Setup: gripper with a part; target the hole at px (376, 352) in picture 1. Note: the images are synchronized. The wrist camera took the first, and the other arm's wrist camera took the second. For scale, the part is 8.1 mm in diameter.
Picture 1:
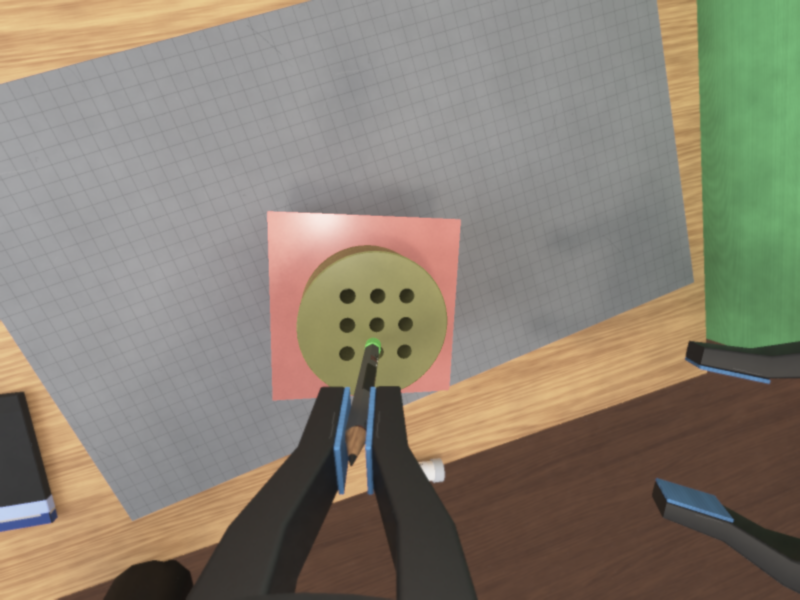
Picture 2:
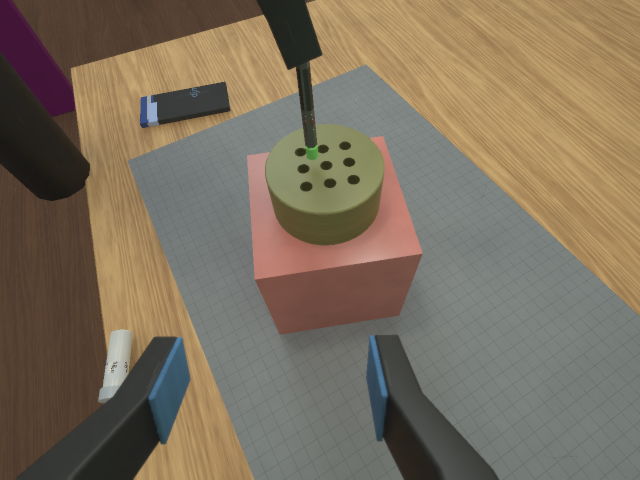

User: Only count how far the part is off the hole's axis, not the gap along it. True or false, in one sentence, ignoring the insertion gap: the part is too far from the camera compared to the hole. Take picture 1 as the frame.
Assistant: False, it is not too far from the camera.
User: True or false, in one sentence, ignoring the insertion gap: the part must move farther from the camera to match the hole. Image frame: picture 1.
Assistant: True, it must move farther from the camera.
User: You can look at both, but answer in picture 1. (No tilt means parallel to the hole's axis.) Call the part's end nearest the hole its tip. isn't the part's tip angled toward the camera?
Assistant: no
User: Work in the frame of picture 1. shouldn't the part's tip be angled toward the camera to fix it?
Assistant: yes
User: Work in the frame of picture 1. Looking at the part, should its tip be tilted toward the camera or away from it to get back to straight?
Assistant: toward
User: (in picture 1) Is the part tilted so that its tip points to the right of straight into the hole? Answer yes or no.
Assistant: yes
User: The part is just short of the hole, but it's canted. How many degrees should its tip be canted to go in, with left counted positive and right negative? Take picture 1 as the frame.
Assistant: +10°
